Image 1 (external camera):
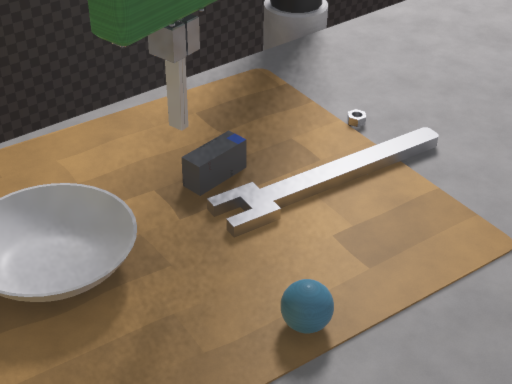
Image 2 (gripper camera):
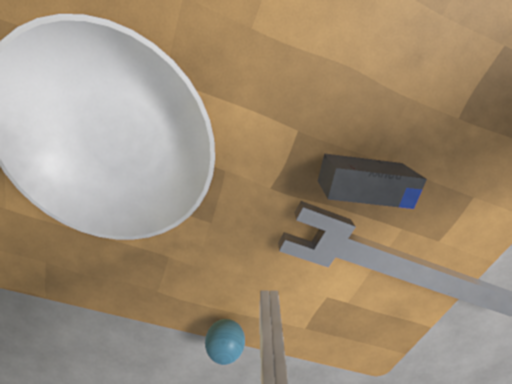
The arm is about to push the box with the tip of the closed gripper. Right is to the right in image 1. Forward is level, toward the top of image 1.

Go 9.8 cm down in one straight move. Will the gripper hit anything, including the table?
No
